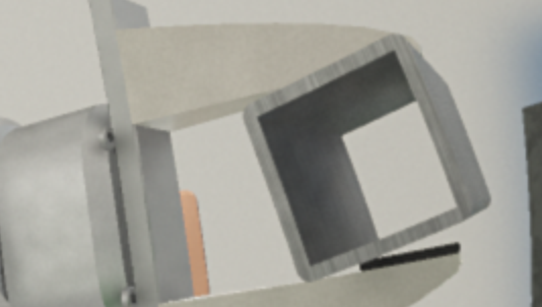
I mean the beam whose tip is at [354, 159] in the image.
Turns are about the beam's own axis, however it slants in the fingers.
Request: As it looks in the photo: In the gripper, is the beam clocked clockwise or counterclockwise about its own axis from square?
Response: Counterclockwise

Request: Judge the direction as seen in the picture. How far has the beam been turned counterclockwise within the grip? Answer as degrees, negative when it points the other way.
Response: 10.5

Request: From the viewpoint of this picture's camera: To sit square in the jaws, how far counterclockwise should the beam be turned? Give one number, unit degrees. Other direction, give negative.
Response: -10.5
